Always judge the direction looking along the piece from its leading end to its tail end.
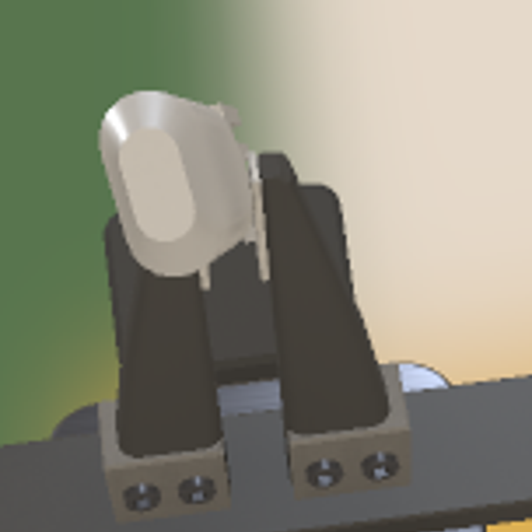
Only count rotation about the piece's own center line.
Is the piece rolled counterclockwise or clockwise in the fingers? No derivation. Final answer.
Counterclockwise
